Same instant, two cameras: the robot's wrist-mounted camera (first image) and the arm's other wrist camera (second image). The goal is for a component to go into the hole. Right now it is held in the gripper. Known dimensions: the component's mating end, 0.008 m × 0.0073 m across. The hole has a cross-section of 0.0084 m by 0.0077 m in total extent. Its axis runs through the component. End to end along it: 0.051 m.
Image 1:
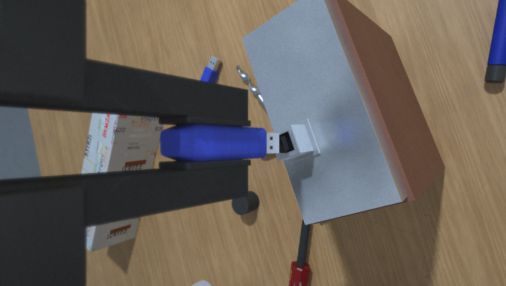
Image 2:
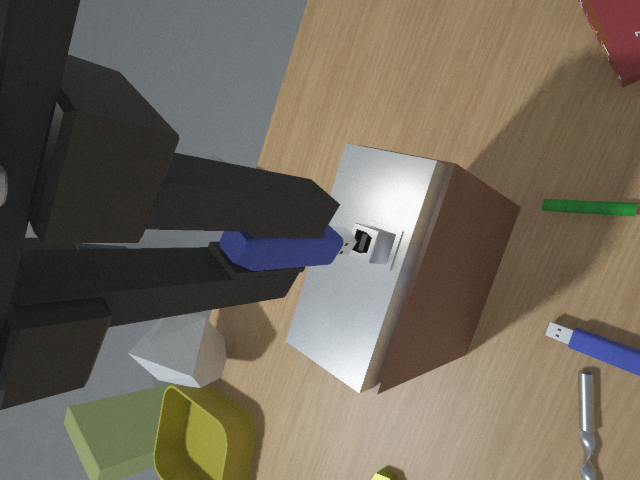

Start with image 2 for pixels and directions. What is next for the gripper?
Swing the component's back end 4.7° toward the top of the picture, pivoting on its tip. Roll it 19.6° counterclockwise, as seen from its back end. Shift the component 0.7 mm toward the top of the picture. Then slide it straight in.
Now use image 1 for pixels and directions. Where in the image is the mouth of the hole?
[283, 143]
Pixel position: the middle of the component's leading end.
[272, 143]
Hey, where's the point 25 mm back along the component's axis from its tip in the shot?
[230, 142]
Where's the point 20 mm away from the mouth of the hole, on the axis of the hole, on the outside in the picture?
[257, 146]
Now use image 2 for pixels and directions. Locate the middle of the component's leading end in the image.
[346, 242]
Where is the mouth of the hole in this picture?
[361, 242]
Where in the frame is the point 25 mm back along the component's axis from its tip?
[300, 242]
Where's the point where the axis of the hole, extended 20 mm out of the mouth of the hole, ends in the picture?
[329, 237]
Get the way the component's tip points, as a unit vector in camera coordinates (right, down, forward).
[0.62, 0.00, 0.78]
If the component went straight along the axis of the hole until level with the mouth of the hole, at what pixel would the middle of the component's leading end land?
[360, 244]
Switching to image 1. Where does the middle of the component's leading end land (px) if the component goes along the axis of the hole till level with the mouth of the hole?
[283, 141]
